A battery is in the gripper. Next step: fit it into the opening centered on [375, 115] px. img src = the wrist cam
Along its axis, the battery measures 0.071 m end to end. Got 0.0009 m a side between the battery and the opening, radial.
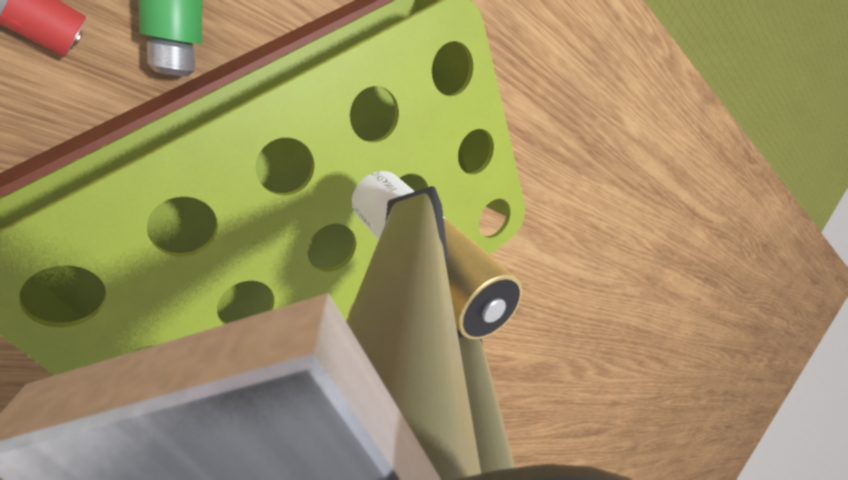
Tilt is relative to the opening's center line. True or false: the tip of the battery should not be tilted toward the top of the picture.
True
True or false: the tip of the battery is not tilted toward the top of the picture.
False
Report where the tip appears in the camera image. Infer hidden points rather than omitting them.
(377, 196)
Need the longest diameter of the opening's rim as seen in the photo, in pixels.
57 px
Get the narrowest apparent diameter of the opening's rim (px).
49 px
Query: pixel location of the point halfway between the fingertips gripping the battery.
(432, 246)
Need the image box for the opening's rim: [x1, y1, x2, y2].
[349, 86, 398, 142]
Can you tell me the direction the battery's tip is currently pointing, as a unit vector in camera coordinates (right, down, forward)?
[-0.51, -0.49, 0.71]
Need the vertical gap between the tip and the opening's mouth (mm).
28 mm
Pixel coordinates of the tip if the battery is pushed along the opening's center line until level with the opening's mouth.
(345, 177)
